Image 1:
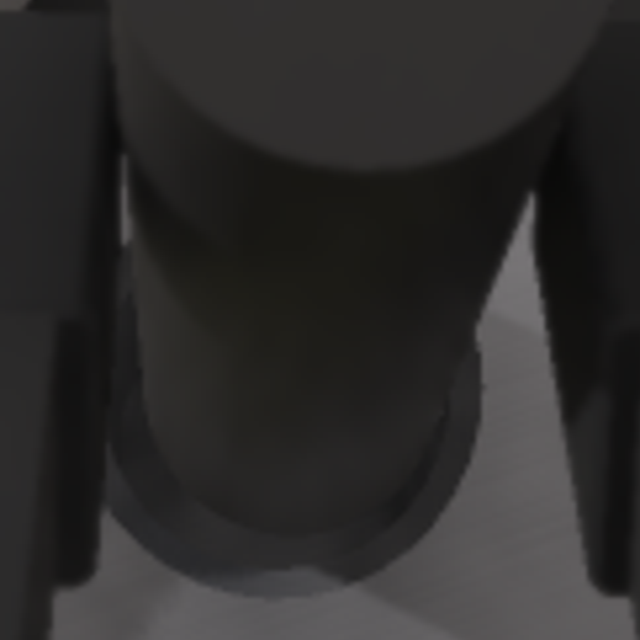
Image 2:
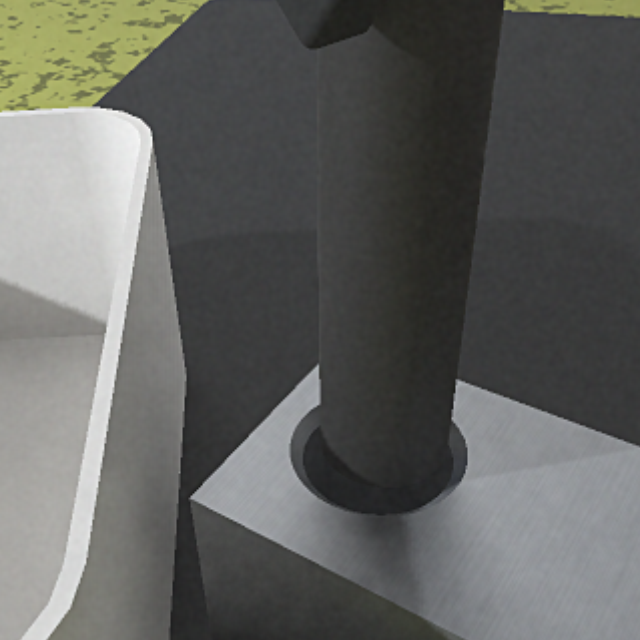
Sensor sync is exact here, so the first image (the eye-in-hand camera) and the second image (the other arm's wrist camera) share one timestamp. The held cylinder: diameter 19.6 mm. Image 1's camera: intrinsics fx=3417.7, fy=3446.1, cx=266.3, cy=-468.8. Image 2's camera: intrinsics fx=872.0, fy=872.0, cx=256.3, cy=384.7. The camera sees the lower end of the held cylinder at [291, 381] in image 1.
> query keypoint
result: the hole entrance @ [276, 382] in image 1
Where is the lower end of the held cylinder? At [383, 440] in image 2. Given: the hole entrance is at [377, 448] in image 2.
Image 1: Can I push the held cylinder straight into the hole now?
Yes. It's lined up and straight, so guide it straight in.
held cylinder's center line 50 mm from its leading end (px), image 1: [316, 222]
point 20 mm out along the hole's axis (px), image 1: [283, 327]
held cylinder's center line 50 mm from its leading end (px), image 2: [400, 138]
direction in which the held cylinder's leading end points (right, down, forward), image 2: [0.05, 0.75, 0.66]
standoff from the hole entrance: 1.3 mm
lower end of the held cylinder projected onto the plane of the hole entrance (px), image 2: [383, 446]
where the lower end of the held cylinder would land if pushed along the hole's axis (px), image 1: [291, 384]
